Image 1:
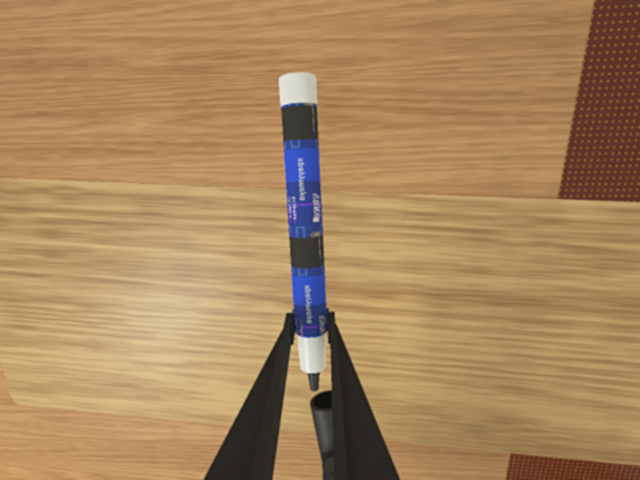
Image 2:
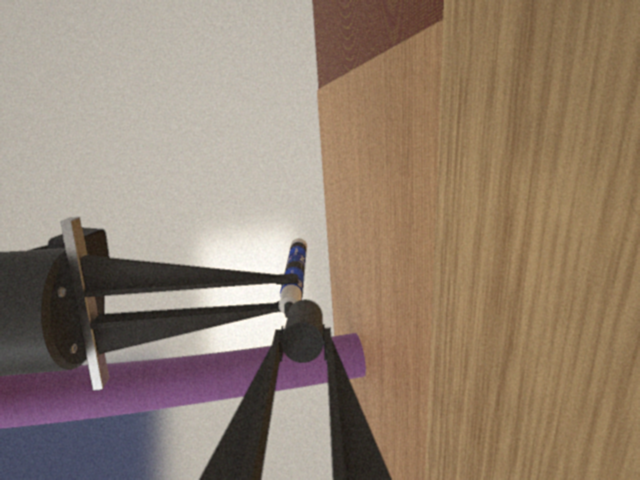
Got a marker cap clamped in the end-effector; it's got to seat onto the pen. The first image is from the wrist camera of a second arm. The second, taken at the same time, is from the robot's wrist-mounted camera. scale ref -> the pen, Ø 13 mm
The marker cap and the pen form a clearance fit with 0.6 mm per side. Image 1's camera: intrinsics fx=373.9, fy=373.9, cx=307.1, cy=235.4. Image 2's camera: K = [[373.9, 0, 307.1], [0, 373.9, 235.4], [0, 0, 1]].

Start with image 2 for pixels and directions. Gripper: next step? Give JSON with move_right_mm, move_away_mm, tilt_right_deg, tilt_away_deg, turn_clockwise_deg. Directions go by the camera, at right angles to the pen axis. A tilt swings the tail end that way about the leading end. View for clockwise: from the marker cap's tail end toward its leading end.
{"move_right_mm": -9.3, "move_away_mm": 6.7, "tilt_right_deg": 2, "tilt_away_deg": 8, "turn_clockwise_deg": 0}
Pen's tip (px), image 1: (314, 389)
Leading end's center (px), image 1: (327, 399)
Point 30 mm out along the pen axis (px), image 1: (317, 448)
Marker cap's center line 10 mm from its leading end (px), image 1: (331, 418)
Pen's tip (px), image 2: (287, 315)
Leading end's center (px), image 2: (305, 315)
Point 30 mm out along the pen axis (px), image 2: (283, 344)
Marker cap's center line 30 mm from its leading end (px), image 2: (302, 338)
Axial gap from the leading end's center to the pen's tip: 12 mm
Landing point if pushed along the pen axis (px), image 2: (306, 305)
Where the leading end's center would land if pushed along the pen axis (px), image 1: (326, 377)
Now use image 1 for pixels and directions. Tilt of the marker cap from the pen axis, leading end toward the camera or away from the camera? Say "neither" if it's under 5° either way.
neither
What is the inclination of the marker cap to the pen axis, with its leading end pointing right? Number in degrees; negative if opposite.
-8
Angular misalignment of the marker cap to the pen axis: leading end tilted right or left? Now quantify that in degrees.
Left, 8°
